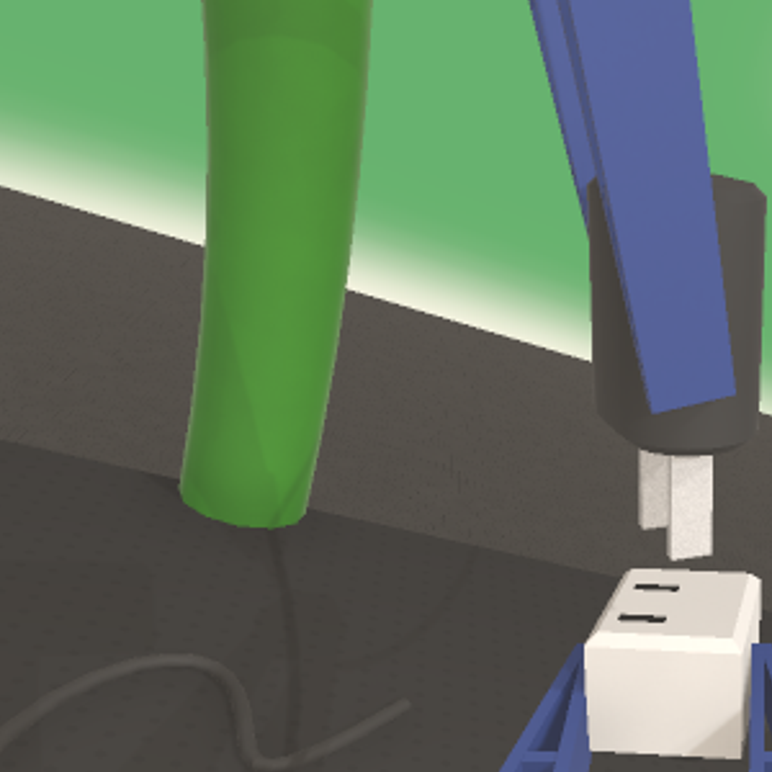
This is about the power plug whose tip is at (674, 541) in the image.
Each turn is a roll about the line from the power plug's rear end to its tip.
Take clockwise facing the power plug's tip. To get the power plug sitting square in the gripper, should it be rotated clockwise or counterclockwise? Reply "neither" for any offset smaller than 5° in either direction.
Counterclockwise
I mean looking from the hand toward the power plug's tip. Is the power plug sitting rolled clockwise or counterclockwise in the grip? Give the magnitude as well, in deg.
Counterclockwise, 10.3°
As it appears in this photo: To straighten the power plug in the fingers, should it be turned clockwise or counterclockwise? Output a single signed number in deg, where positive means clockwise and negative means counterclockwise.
+10.3
